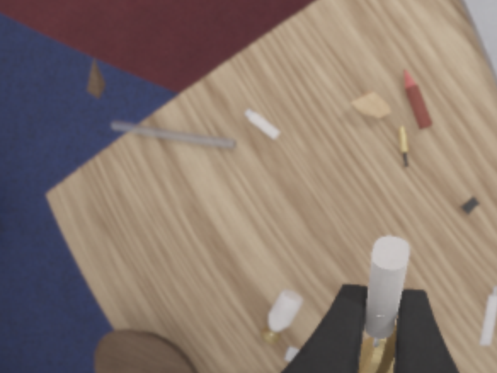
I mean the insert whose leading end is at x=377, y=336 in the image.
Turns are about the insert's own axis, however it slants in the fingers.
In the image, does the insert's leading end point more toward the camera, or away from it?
away

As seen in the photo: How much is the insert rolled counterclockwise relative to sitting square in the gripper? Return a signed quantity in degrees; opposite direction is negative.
-5
